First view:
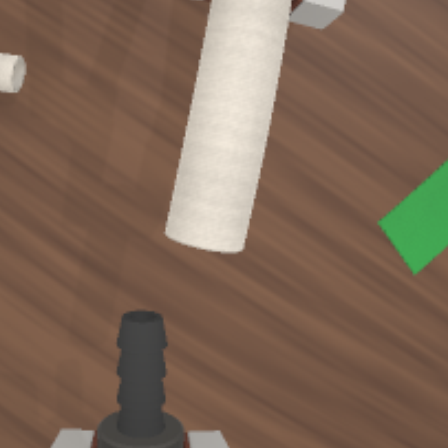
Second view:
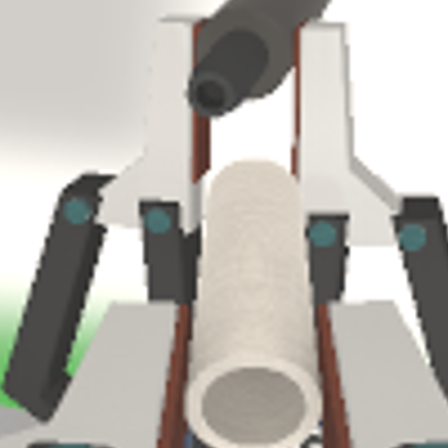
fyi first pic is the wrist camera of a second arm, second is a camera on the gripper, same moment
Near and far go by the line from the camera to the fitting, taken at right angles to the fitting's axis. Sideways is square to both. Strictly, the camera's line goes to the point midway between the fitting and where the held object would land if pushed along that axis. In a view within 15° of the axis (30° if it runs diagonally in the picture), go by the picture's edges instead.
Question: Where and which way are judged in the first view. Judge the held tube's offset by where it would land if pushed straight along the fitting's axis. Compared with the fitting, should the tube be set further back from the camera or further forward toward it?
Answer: Further back
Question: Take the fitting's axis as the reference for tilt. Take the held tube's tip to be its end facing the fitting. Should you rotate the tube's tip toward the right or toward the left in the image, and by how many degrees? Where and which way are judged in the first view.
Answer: Toward the right, 11°
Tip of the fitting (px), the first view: (142,316)
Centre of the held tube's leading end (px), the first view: (203,241)
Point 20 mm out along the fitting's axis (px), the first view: (143,206)
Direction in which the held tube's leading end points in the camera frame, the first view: [-0.20, 0.98, 0.01]
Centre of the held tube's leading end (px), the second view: (254,199)
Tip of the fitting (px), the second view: (210,95)
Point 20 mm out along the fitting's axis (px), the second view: (175,139)
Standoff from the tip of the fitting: 15.6 mm
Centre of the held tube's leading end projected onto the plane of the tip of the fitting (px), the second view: (274,159)
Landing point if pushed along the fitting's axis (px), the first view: (200,334)
